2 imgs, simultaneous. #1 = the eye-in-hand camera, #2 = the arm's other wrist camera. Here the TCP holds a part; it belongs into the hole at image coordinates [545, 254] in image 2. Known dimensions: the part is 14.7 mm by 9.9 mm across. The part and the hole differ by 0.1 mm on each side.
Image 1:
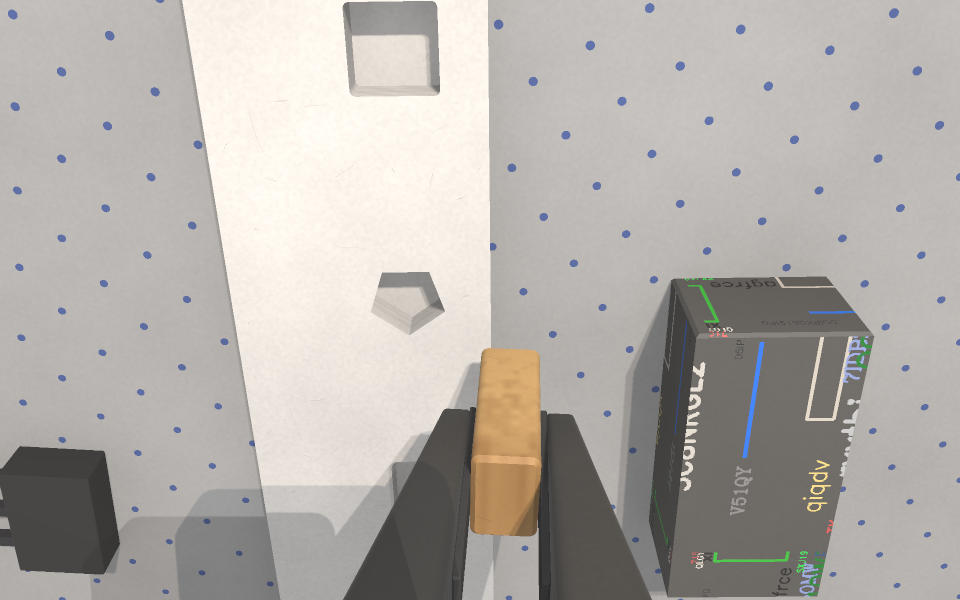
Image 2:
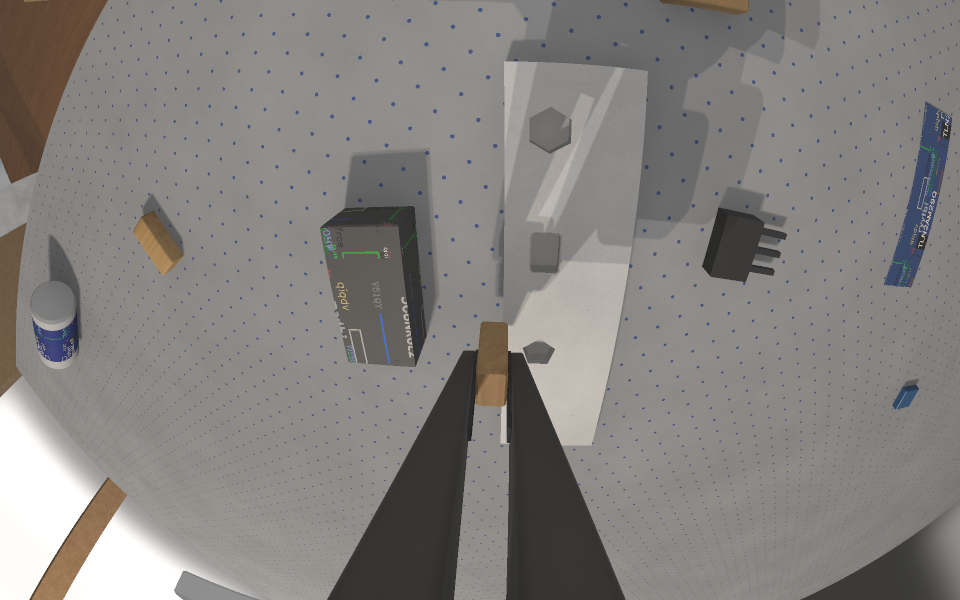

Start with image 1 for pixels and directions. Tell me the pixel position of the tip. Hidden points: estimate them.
[509, 383]

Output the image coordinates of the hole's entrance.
[418, 494]

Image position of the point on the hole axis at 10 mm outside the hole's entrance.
[415, 529]

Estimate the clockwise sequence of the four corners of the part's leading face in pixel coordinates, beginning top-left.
[486, 349], [535, 351], [531, 415], [484, 413]

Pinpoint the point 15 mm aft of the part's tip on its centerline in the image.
[507, 436]

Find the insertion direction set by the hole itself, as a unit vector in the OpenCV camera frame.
[0.01, -0.46, 0.89]

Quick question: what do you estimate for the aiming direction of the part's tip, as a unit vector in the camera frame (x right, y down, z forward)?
[0.05, -0.48, 0.88]

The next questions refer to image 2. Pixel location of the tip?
[493, 337]

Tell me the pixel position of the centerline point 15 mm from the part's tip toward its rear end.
[492, 362]

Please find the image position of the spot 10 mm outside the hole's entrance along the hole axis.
[546, 266]

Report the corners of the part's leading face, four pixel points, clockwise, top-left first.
[482, 322], [505, 322], [504, 352], [482, 351]

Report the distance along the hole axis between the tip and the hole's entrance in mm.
7.8 mm

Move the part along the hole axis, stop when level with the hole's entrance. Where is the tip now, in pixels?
[495, 326]

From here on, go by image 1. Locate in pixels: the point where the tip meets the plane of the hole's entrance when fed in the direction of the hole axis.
[508, 359]

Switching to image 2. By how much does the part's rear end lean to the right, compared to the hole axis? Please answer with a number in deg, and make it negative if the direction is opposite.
2.7

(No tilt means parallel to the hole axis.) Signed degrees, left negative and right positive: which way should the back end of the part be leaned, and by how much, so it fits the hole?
-2.7°

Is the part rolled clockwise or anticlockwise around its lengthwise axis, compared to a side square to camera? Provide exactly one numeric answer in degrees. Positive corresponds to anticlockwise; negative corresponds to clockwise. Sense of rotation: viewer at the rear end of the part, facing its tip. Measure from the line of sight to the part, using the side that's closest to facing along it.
0.0

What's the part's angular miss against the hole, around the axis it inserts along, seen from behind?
1.9 degrees clockwise

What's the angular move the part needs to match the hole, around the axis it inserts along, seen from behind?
1.9 degrees counterclockwise

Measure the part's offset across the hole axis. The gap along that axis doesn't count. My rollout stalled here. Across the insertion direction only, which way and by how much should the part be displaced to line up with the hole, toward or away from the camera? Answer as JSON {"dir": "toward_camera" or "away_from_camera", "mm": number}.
{"dir": "toward_camera", "mm": 30.8}

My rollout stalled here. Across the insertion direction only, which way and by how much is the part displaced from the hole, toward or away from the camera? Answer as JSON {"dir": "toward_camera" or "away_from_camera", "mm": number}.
{"dir": "away_from_camera", "mm": 30.8}
